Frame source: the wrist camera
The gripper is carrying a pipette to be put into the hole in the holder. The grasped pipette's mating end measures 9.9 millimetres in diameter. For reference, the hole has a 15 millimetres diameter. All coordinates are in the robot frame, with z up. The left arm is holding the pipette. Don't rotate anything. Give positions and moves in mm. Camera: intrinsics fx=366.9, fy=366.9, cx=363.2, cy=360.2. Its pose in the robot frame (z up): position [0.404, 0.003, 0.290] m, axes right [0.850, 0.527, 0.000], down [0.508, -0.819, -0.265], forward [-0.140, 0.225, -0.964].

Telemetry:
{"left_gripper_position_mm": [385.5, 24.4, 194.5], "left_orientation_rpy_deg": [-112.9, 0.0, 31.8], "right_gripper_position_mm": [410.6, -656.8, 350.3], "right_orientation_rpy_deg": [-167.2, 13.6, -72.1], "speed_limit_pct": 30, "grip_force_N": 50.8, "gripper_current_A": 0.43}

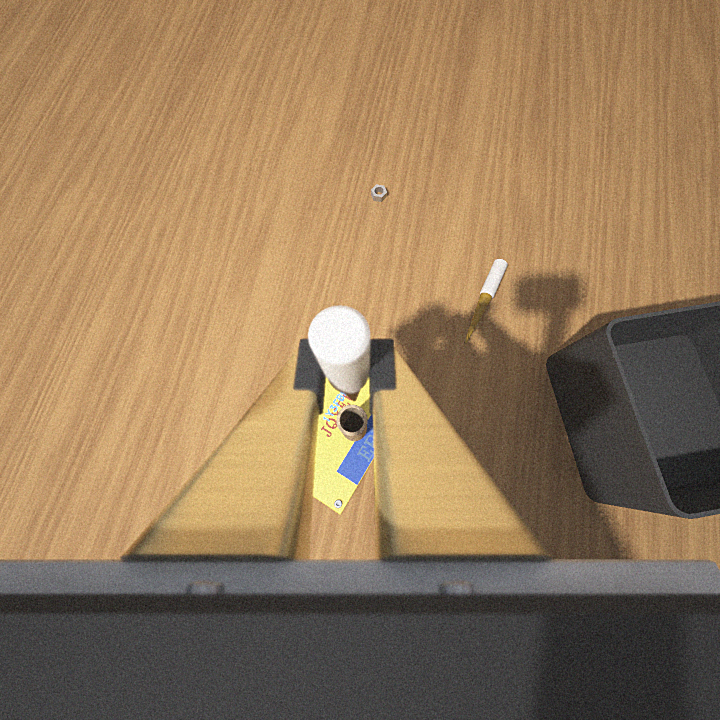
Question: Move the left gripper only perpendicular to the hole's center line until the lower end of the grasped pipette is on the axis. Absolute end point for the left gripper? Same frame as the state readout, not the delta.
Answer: [382.5, 22.8, 194.5]

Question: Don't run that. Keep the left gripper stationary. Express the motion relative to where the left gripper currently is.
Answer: [0.0, 0.0, 0.0]
